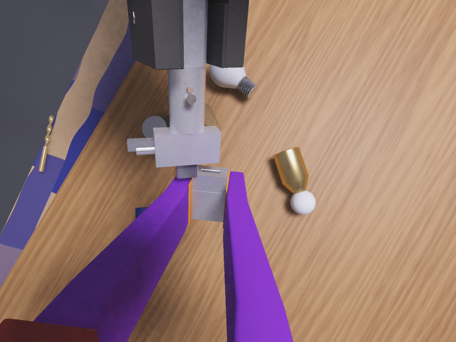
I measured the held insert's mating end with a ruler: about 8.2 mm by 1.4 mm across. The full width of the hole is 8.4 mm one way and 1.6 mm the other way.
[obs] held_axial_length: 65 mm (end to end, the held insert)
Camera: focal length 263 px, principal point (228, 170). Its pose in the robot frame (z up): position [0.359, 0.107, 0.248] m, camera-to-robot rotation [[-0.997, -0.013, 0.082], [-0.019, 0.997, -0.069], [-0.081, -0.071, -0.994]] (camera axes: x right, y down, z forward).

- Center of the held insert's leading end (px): (187, 177)
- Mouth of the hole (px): (210, 171)
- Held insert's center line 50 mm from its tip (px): (187, 29)
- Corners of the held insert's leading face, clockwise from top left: (177, 177), (196, 175), (197, 177), (177, 178)
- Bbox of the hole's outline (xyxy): [200, 169, 221, 173]
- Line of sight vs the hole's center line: 56 degrees
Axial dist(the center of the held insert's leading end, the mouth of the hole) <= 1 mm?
Yes
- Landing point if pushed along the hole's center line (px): (187, 177)
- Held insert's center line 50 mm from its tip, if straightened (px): (184, 30)
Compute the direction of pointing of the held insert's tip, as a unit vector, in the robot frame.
[0.10, 0.85, -0.51]
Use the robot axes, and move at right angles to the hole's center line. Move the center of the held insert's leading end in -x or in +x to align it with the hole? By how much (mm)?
-x, 8.2 mm
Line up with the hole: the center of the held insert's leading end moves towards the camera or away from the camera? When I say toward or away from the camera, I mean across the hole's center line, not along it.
Away
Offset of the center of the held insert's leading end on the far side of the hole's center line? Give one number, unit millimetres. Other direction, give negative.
-4.8
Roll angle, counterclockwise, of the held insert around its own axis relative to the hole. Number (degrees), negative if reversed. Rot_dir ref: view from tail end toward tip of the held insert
22
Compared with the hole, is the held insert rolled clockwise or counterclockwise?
Counterclockwise
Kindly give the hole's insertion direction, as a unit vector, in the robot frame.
[0.10, 0.79, -0.60]
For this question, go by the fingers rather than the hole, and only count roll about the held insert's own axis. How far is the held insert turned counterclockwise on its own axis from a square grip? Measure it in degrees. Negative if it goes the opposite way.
-16
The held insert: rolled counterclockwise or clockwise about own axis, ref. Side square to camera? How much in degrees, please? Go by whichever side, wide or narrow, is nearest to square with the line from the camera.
Counterclockwise, 10 degrees
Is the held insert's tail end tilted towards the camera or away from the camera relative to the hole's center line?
Away
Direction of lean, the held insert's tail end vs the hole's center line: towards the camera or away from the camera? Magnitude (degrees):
Away, 6 degrees
